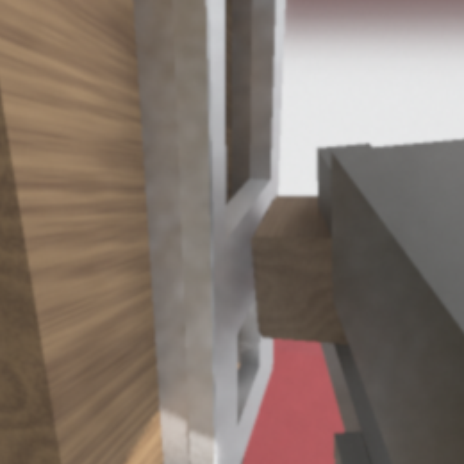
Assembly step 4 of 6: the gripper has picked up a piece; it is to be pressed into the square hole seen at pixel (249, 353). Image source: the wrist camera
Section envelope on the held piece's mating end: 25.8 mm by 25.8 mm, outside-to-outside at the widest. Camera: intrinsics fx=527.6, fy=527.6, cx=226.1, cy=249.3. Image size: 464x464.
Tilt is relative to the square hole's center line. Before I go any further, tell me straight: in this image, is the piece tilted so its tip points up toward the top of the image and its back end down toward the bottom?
No
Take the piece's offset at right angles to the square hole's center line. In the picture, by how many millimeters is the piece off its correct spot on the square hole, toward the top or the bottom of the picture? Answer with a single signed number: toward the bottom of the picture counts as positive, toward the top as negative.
-23 mm
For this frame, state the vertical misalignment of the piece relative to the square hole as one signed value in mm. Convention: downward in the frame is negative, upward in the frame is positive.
+23 mm
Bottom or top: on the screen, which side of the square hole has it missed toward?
top
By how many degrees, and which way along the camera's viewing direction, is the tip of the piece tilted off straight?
2° away from the camera
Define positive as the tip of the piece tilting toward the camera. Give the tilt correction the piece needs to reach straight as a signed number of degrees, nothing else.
2
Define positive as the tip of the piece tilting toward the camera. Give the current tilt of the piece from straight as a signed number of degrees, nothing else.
-2
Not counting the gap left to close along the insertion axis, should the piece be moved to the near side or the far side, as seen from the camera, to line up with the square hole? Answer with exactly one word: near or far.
far
